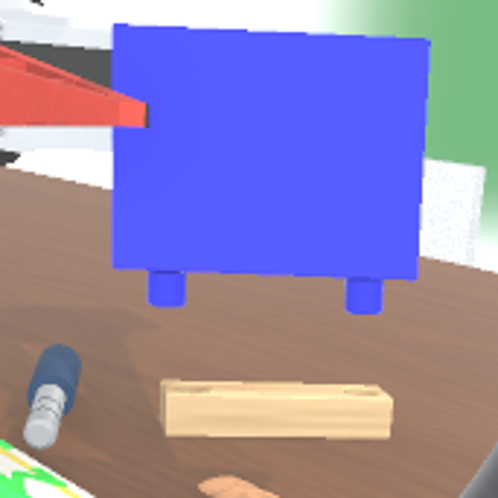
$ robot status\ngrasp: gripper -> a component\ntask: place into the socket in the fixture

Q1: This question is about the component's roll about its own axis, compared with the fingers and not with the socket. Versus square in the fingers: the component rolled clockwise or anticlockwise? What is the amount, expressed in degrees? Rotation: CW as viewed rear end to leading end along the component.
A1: Clockwise, 30.0 degrees
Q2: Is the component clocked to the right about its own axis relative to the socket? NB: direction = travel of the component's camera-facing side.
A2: No
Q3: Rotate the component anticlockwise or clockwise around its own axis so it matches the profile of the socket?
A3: Anticlockwise
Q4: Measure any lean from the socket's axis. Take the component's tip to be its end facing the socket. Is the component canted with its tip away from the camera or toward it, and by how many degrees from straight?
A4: Tip toward the camera, 7.2°
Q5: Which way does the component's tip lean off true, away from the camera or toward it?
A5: Toward
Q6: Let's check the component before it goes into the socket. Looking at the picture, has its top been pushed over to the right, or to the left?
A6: Left
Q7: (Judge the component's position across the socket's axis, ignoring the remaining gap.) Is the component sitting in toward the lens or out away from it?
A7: in
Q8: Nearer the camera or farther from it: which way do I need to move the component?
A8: Farther from it.
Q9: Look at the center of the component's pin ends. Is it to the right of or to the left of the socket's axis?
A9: Left
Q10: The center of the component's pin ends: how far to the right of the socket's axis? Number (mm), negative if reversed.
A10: -3.6
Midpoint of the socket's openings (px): x=277, y=389
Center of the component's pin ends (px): x=265, y=309
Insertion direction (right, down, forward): [-0.08, 0.93, 0.36]
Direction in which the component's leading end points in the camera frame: [-0.04, 0.97, 0.25]
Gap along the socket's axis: 22.4 mm
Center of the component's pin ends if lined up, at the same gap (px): x=284, y=289
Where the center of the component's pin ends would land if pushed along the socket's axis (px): x=258, y=418
